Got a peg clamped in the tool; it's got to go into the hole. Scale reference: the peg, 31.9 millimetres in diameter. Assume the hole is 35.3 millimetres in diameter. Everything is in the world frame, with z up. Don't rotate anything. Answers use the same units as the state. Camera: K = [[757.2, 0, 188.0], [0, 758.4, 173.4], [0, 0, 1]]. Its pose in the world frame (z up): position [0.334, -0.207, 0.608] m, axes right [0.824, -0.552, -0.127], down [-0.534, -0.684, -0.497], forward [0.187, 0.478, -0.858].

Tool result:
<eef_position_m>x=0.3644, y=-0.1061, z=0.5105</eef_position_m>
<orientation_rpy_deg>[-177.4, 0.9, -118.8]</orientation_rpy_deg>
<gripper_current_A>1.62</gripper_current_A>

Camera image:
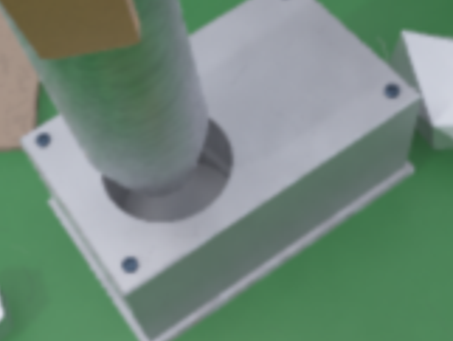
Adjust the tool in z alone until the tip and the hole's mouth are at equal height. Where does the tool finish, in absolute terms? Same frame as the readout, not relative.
x=0.3644, y=-0.1061, z=0.5099
